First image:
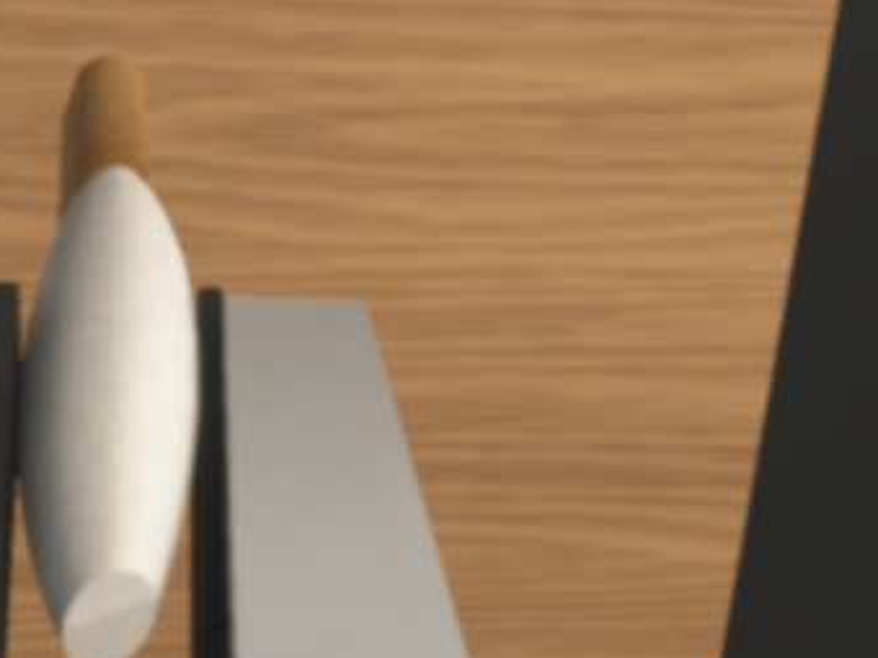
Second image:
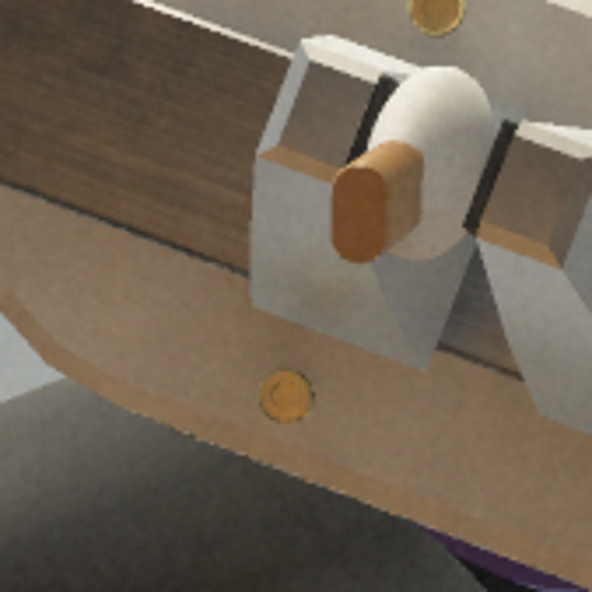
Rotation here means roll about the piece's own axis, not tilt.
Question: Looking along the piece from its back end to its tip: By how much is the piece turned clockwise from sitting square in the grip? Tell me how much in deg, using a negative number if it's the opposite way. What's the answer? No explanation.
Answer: 16.5

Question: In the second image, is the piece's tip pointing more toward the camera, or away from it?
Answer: toward

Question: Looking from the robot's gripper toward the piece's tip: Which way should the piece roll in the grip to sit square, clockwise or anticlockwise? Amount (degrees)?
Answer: anticlockwise, 16.5 degrees
